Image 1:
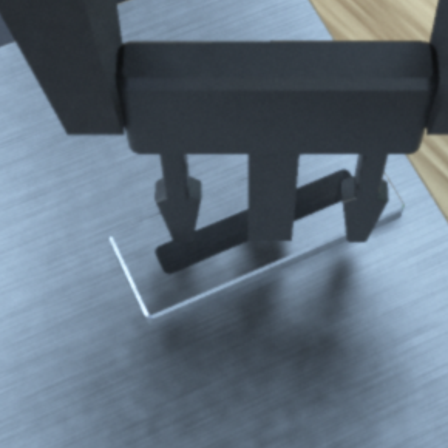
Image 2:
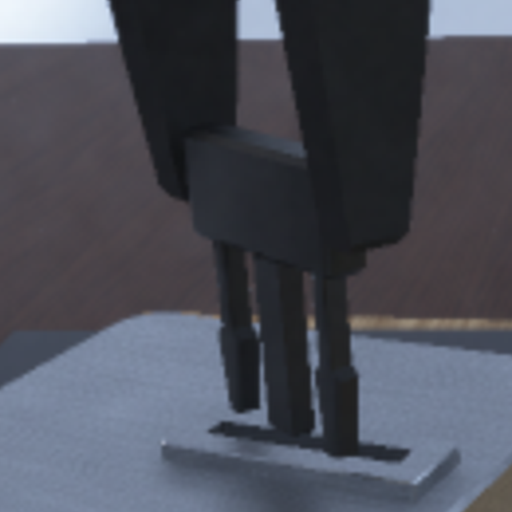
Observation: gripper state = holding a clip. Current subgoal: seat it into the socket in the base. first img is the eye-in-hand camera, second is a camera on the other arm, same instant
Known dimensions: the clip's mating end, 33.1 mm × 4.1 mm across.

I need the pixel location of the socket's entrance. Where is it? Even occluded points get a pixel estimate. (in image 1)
(258, 220)

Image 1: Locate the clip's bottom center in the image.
(269, 230)

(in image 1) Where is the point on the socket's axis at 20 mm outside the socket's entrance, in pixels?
(264, 156)

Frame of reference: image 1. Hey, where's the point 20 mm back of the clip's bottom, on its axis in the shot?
(272, 162)

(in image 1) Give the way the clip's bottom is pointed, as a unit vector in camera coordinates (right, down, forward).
[0.01, 0.44, 0.90]

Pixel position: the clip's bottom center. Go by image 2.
(292, 430)

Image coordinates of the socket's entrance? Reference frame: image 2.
(307, 441)

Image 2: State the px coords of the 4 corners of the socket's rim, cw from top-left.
(204, 432), (222, 420), (414, 450), (398, 463)

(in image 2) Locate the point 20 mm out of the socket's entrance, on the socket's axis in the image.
(295, 315)

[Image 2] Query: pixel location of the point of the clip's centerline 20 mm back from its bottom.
(280, 299)

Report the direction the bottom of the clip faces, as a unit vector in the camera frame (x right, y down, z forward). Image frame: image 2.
[0.05, 0.88, 0.48]

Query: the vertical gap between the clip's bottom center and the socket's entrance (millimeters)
3.4

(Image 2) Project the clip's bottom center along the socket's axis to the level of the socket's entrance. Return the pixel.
(294, 450)

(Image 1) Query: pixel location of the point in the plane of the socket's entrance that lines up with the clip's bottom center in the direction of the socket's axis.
(268, 239)

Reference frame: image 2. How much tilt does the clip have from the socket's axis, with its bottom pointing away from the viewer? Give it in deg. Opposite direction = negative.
-2

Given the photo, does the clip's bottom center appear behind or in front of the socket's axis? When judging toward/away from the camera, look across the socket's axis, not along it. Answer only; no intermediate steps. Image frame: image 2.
in front

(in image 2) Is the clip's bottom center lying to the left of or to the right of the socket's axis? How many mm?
2.1 mm left

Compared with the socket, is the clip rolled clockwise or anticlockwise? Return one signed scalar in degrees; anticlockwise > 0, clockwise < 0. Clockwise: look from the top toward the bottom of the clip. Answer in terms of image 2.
-26

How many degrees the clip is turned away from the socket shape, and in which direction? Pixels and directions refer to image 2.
26° clockwise

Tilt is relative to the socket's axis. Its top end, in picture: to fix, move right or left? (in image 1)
right
